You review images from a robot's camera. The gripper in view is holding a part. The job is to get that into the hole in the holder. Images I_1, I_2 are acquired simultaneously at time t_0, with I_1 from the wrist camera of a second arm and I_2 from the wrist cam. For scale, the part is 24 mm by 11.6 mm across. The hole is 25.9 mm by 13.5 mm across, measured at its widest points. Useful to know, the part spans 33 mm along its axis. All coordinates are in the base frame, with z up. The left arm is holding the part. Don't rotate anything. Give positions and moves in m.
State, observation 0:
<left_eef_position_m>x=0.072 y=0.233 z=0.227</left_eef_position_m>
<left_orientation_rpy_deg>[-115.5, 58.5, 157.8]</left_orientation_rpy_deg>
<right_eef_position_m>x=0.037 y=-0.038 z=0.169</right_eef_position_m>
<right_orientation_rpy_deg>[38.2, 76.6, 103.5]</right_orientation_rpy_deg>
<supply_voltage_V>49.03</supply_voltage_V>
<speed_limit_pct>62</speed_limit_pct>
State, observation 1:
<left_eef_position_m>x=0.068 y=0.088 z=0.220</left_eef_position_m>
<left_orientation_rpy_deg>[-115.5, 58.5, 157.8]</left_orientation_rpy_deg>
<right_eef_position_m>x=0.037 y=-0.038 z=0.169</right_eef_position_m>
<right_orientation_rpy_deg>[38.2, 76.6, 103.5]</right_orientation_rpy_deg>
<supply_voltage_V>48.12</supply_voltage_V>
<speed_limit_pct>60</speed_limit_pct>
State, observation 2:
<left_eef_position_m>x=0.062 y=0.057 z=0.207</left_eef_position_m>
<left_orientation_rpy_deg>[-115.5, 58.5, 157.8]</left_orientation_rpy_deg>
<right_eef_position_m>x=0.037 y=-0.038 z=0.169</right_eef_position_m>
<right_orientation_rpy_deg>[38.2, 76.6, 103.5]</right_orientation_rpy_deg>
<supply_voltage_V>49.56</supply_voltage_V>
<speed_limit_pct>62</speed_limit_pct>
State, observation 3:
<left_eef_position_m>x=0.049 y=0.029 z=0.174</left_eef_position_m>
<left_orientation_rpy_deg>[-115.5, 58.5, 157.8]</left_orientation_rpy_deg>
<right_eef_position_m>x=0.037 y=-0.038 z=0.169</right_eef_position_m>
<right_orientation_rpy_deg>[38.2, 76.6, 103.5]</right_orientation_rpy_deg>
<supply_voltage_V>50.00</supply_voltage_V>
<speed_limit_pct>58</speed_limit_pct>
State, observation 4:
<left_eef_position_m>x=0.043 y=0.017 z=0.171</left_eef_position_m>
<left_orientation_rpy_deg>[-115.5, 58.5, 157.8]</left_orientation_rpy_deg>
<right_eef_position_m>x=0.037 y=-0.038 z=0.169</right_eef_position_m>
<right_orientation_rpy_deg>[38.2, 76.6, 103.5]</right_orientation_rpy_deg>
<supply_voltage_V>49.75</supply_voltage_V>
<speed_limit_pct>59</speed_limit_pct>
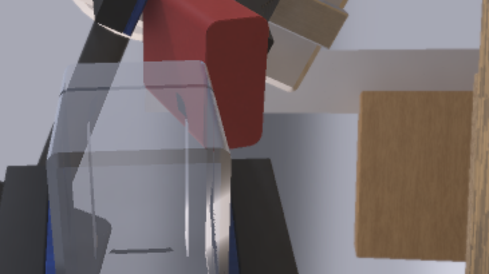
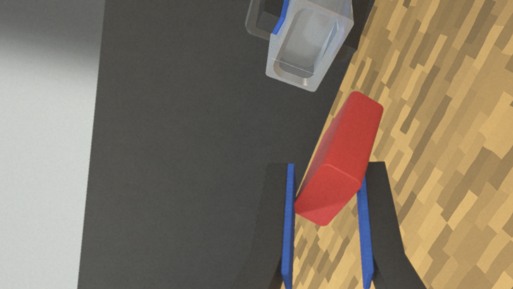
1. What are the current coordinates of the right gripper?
x=0.037 y=-0.038 z=0.169

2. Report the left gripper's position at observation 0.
x=0.072 y=0.233 z=0.227

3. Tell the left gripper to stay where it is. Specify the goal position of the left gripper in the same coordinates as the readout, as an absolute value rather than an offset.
x=0.043 y=0.017 z=0.171
